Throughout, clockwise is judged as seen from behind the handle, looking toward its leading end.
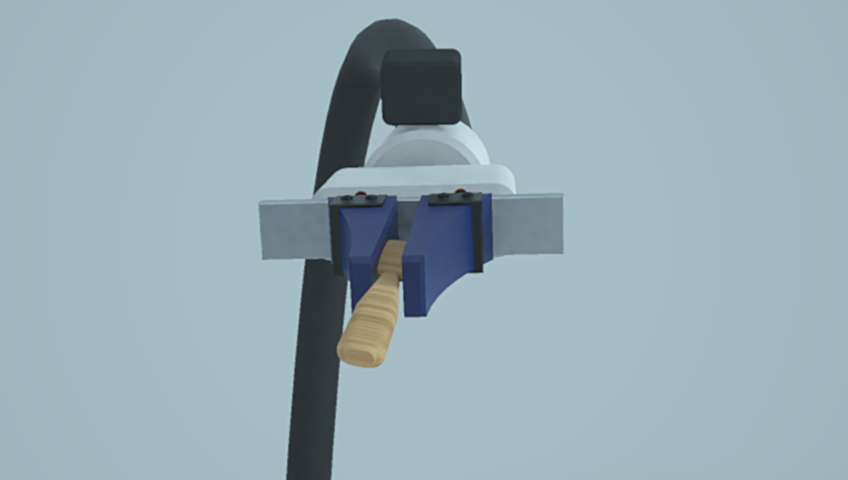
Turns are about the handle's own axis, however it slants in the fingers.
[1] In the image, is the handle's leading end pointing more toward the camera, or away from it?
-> Toward

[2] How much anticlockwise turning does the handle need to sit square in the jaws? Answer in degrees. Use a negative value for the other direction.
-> -13
